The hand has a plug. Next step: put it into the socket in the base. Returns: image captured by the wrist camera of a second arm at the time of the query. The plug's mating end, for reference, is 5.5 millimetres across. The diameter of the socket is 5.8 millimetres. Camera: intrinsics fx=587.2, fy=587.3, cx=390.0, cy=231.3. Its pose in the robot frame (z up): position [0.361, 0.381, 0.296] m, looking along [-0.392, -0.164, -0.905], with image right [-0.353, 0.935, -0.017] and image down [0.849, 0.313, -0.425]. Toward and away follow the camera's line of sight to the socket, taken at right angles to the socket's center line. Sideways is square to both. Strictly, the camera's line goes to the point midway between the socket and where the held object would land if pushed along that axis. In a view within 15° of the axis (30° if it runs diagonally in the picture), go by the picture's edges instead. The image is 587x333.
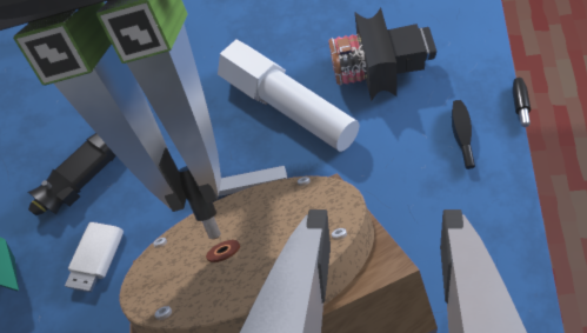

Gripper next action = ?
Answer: Tilt the plug's tail end 4° to the left, pivoting on its tip. Move the plug 4.7 mm further from the camera. Then guide it straight in.
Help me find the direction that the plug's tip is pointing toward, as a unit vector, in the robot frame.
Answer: [0.46, 0.39, -0.80]
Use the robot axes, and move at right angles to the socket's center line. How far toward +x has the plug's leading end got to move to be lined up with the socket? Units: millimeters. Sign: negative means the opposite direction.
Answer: -2.4
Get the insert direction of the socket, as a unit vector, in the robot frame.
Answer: [0.40, 0.43, -0.81]
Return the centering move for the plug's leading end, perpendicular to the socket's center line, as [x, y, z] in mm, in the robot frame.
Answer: [-2.4, -3.0, -2.8]
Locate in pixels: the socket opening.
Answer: [222, 249]
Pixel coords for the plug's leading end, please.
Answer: [215, 237]
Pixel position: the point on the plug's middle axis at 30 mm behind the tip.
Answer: [189, 176]
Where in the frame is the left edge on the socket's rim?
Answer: [216, 252]
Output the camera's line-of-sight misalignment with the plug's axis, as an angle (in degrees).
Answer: 66°
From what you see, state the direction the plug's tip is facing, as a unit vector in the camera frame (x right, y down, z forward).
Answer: [0.22, 0.85, 0.48]
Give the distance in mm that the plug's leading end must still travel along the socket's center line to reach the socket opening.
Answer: 9.3 mm
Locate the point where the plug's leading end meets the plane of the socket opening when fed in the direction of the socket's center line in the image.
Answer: [224, 254]
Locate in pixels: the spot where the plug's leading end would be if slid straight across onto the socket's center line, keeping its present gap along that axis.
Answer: [213, 233]
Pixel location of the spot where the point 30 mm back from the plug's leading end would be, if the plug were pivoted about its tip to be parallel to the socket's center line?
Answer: [185, 178]
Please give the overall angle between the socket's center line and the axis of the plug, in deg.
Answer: 4°
